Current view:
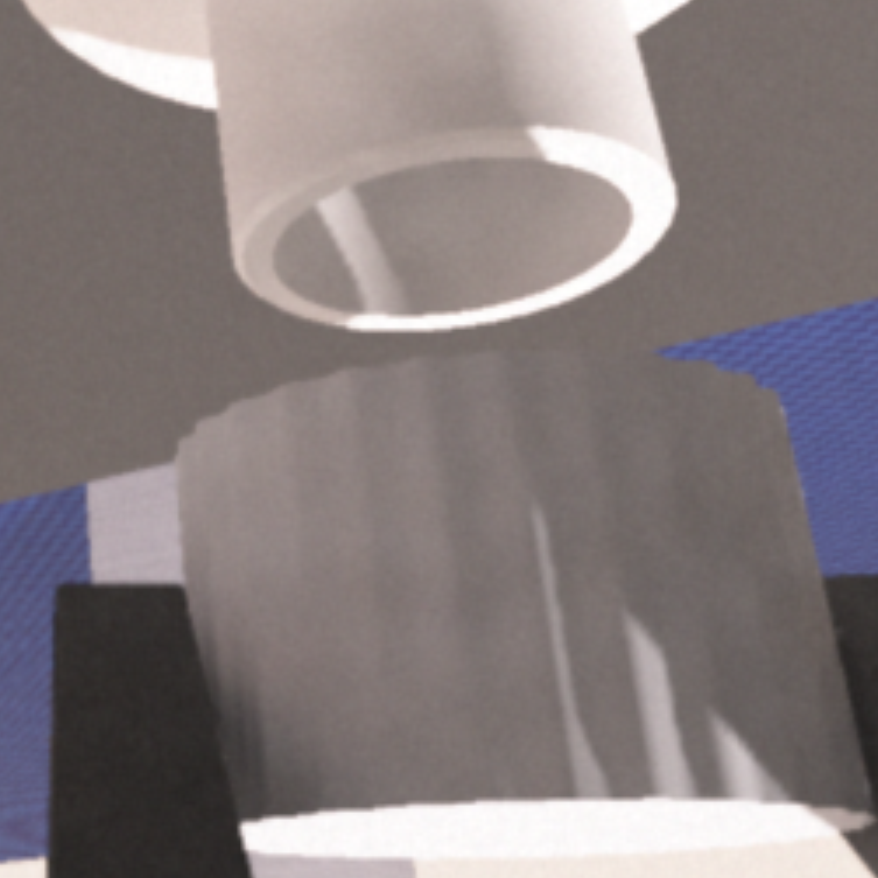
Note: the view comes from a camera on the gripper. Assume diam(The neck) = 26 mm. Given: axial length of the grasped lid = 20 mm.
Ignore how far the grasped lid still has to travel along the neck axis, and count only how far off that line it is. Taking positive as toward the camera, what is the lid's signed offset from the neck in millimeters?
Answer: +4 mm
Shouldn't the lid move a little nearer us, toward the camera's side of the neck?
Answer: No
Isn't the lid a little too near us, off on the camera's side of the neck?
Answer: Yes
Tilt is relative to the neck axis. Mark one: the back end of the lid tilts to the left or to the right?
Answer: left
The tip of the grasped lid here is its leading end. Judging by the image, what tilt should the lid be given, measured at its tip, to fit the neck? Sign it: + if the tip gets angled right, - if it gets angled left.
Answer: -2°
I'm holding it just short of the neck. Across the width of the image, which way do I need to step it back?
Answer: To the right.
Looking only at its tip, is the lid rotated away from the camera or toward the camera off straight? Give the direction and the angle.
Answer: Toward the camera, 4°
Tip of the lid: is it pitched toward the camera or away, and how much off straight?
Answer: Toward, 4°
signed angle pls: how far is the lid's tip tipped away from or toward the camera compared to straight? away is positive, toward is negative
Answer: -4°
